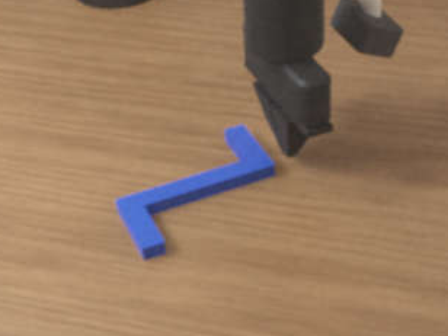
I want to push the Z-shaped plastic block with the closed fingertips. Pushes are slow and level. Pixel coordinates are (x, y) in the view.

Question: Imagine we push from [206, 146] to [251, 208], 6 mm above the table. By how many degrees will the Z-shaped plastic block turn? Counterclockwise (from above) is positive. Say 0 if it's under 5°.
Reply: -39
